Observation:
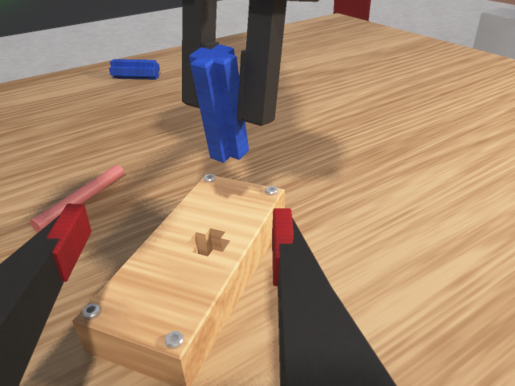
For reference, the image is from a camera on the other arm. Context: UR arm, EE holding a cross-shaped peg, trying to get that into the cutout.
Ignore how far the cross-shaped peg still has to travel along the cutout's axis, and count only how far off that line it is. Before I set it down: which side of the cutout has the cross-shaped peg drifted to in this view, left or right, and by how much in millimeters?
Right, 13 millimeters
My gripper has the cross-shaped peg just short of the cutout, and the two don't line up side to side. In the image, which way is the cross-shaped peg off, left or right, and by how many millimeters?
Right, 13 mm
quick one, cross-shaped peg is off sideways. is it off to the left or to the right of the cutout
to the right
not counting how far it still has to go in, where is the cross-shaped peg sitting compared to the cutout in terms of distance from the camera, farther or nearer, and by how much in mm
farther, 19 mm
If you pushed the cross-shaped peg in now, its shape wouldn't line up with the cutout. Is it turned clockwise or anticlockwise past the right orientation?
It's turned clockwise past it.
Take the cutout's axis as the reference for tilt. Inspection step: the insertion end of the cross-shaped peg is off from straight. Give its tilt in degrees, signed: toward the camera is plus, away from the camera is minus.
-8°
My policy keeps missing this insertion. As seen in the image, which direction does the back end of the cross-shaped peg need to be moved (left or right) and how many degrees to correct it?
Right, 4 degrees
